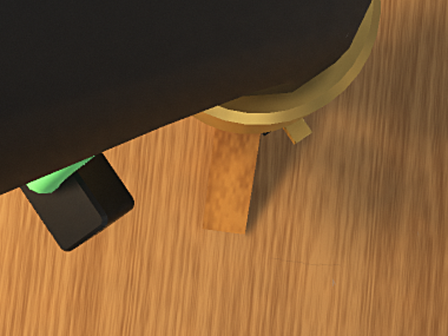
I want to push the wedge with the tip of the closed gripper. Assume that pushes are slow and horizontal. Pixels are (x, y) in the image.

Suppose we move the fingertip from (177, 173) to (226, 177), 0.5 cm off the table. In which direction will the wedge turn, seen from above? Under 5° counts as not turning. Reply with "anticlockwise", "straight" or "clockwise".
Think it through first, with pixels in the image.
In the image, it goes mostly right.
The center of mass is at (234, 146).
The push's line passes below the center of mass.
Pushing right, below the center of mass, turns it counterclockwise.
Answer: anticlockwise
